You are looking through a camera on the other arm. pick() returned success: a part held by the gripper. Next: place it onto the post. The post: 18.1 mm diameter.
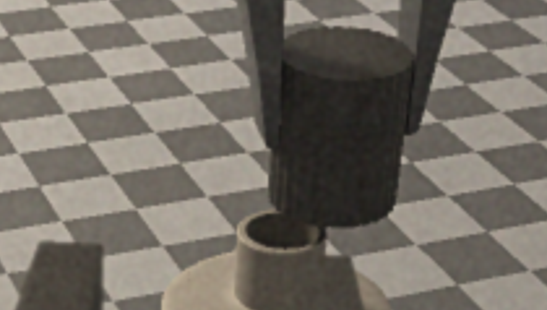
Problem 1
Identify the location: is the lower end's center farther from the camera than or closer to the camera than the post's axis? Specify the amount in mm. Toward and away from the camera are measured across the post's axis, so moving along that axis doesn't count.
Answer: Farther, 5.7 mm
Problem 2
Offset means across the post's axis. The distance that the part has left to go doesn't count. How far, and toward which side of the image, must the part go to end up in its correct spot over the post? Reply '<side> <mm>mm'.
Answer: left 9.2mm
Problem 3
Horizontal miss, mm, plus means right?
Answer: 9.2 mm
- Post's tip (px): [282, 230]
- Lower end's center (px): [331, 196]
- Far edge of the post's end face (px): [284, 209]
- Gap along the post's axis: 5.4 mm
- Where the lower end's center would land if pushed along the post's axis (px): [329, 220]
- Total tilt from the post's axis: 0 deg
